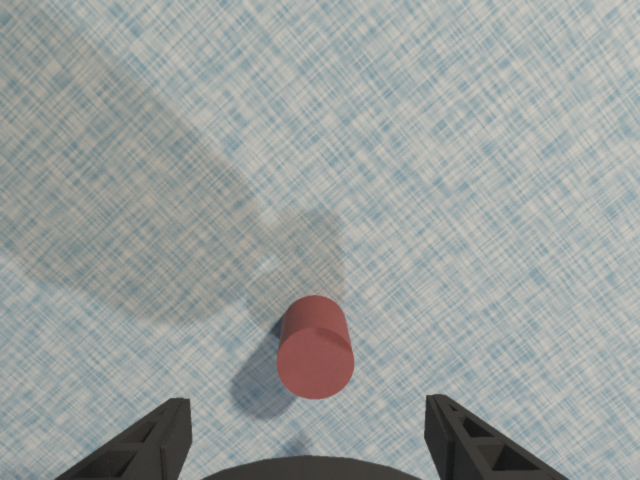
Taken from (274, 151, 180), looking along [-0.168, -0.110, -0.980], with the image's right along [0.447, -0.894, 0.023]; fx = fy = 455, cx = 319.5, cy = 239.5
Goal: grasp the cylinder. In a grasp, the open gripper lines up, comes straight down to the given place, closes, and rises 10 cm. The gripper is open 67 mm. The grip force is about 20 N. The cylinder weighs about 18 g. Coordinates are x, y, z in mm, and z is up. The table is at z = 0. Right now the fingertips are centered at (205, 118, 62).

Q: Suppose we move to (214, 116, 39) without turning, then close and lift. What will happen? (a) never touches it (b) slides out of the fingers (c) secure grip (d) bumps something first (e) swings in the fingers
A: a
